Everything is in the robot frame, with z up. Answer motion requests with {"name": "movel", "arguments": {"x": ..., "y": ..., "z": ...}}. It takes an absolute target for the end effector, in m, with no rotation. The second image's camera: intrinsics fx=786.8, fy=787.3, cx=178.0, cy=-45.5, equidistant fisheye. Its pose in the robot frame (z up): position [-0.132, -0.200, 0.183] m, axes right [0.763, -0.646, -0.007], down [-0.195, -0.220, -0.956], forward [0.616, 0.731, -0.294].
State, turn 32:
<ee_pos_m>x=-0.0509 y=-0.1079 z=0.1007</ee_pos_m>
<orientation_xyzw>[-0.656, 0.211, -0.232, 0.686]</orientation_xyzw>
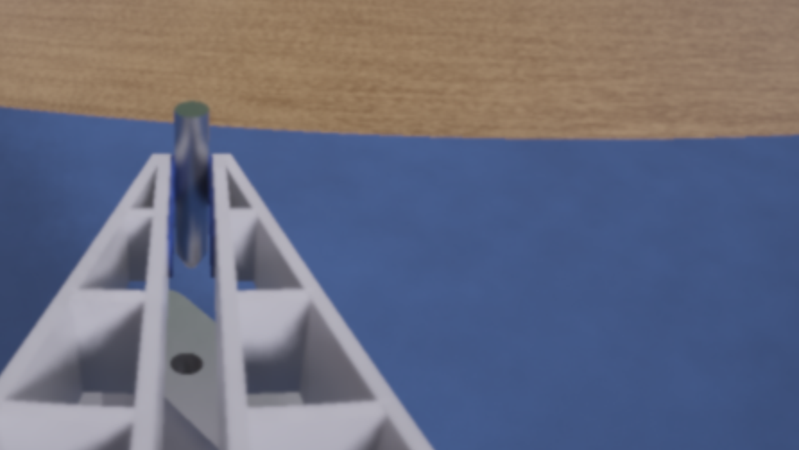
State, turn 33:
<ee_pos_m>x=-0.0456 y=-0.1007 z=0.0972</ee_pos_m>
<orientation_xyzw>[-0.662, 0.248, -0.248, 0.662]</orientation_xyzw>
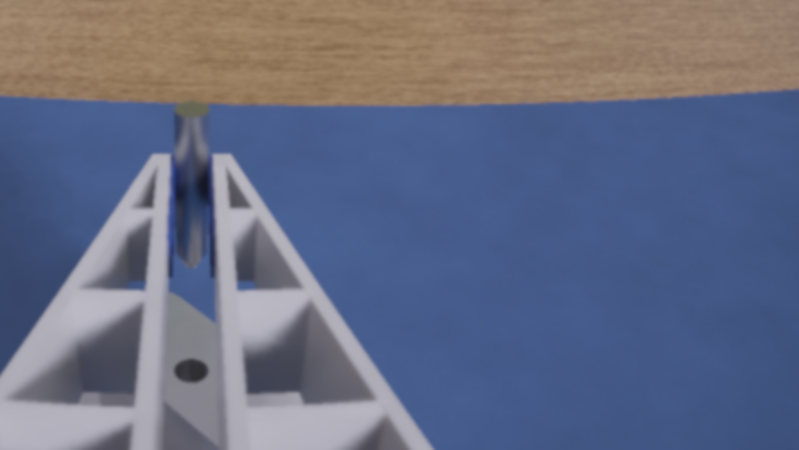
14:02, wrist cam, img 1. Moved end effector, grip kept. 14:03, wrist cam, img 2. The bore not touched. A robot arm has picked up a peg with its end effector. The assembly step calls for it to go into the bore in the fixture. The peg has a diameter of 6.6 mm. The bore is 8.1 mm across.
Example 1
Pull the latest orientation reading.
[-0.662, 0.248, -0.248, 0.662]
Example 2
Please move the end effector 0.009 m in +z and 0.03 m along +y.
{"name": "movel", "arguments": {"x": -0.0456, "y": -0.0707, "z": 0.1062}}
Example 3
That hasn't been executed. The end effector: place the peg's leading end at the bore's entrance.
{"name": "movel", "arguments": {"x": -0.0452, "y": -0.1003, "z": 0.0632}}
